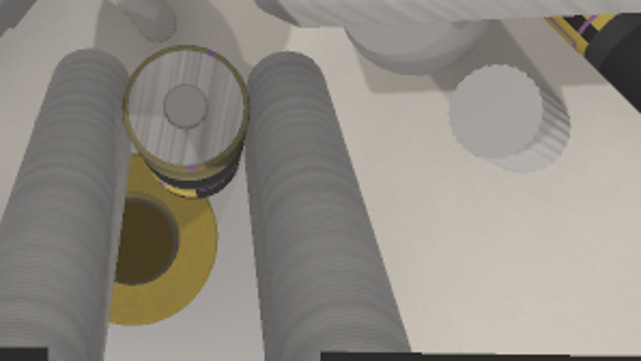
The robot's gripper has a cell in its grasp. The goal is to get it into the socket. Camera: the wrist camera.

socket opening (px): (133, 238)
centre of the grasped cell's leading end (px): (194, 152)
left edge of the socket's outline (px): (86, 238)
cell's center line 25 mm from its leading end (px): (190, 133)
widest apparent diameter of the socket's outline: 94 px
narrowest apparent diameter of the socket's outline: 93 px
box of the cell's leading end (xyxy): [148, 106, 240, 199]
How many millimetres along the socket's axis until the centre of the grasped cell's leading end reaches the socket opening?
Unclear when looking along the axis: roughly 17 to 38 mm. A look from the side would settle it.
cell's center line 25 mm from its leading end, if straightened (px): (204, 134)
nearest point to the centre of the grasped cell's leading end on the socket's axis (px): (132, 234)
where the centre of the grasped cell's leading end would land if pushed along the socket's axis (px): (188, 165)
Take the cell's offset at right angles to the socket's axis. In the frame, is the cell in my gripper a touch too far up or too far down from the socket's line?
up
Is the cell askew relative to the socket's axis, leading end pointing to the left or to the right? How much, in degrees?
4.0° right
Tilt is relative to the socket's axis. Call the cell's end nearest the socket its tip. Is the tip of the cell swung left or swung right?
It's swung right.
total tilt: 4.0°
